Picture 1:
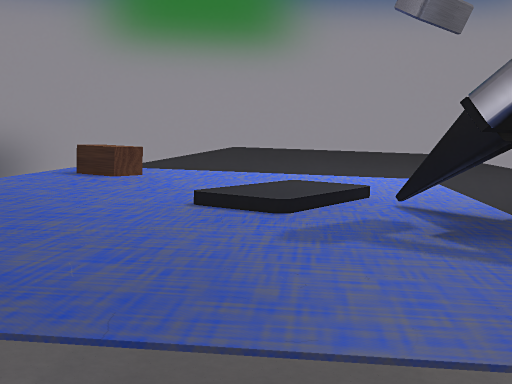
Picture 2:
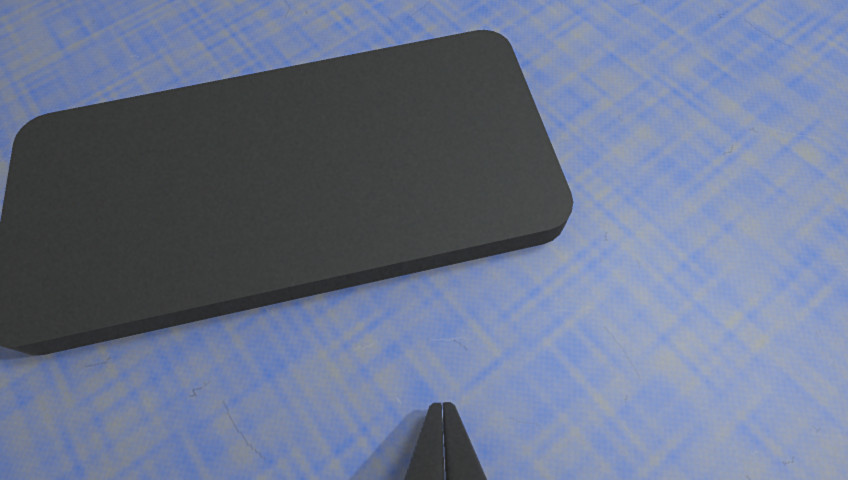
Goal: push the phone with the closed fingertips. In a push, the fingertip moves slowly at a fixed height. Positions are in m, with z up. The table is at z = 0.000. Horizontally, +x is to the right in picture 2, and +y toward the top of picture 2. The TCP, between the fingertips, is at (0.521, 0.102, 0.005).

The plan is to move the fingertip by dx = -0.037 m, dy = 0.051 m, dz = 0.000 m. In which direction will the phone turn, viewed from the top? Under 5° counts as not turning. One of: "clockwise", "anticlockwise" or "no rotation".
no rotation
